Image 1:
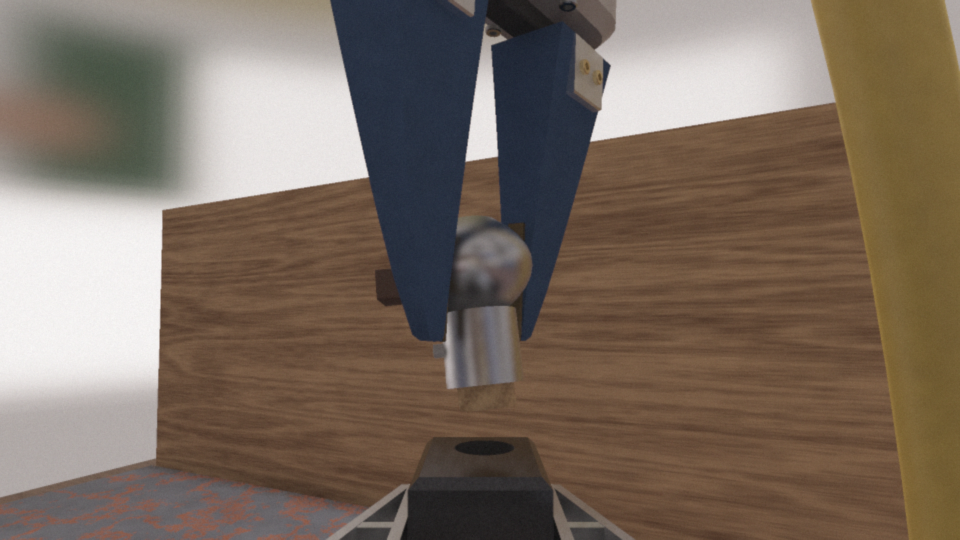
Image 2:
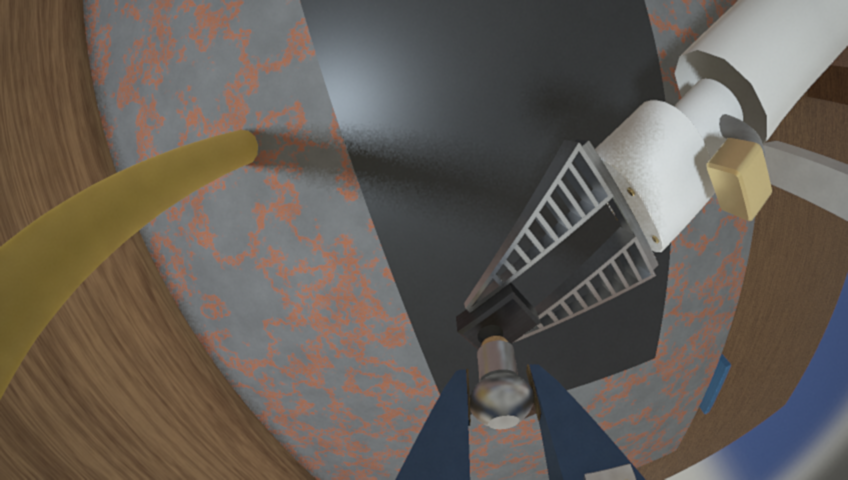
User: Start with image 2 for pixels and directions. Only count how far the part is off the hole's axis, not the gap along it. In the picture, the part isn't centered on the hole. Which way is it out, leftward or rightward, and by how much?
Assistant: Rightward, 1.1 mm
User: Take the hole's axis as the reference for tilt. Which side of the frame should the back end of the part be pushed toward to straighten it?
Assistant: Right
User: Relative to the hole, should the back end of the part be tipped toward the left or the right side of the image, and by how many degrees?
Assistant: Toward the right side, 4 degrees
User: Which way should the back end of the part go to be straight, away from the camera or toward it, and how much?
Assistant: Toward the camera, 9 degrees.
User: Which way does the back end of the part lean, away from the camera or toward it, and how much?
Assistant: Away from the camera, 9 degrees.
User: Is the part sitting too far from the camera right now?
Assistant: No
